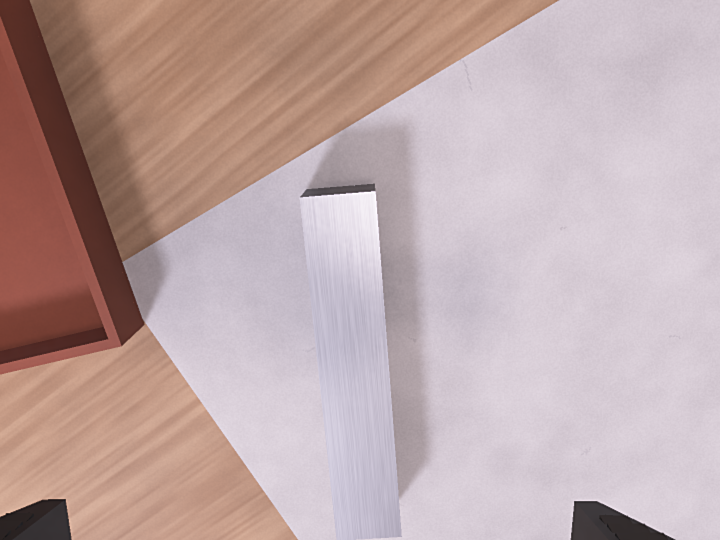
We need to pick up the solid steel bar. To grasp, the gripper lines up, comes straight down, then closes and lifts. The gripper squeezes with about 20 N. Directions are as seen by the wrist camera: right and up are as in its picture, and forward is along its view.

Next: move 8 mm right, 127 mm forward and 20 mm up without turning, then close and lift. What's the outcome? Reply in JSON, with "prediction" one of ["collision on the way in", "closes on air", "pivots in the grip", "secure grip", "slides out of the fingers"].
{"prediction": "secure grip"}

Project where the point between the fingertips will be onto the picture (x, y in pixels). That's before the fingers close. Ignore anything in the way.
(359, 349)

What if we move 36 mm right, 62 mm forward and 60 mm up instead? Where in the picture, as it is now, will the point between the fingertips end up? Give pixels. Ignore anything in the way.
(452, 245)

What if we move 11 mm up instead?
(319, 485)

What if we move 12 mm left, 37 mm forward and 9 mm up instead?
(282, 438)
